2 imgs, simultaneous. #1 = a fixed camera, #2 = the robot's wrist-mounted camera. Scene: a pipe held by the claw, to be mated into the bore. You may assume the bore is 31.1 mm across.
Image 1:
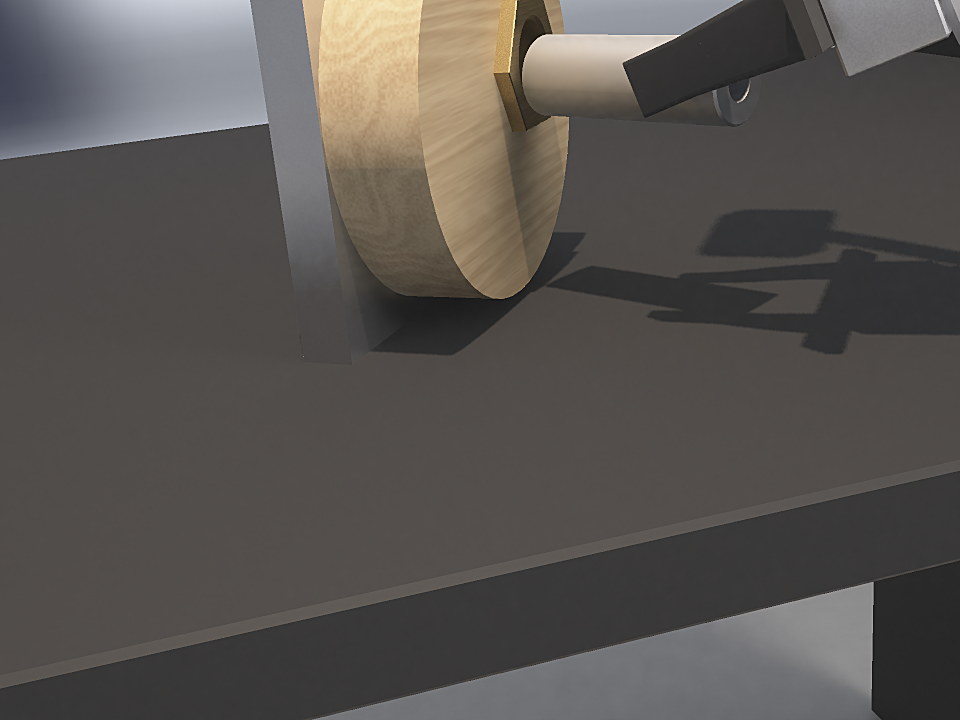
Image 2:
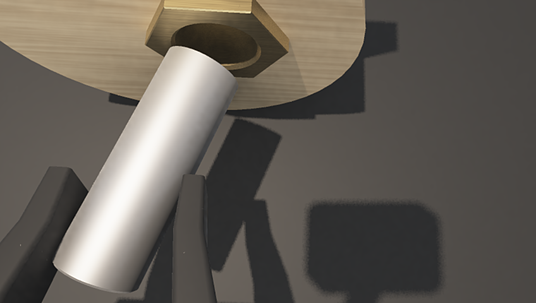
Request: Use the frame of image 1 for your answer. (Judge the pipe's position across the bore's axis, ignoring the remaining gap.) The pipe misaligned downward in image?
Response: Yes
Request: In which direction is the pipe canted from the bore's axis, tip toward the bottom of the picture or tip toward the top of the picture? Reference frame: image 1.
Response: Up
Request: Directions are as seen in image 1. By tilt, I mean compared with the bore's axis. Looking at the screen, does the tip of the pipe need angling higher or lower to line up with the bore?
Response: Lower
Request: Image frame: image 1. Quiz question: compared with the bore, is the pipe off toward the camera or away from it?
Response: Toward it
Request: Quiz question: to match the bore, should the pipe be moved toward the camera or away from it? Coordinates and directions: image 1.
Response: Away from it
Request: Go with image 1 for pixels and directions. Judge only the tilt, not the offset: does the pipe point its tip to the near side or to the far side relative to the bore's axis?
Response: Far side
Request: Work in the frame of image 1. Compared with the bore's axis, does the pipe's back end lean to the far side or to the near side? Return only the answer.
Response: Near side
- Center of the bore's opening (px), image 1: (534, 61)
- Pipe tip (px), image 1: (548, 75)
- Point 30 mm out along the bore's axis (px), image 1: (611, 57)
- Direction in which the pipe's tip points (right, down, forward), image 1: [-0.73, -0.18, 0.66]
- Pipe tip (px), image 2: (203, 70)
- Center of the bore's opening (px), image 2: (216, 49)
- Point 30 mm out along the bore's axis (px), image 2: (209, 124)
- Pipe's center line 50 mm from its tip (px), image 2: (142, 187)
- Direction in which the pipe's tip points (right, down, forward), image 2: [0.40, -0.89, 0.21]
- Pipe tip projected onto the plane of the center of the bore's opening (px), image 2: (205, 54)
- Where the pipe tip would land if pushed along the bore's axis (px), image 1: (531, 75)
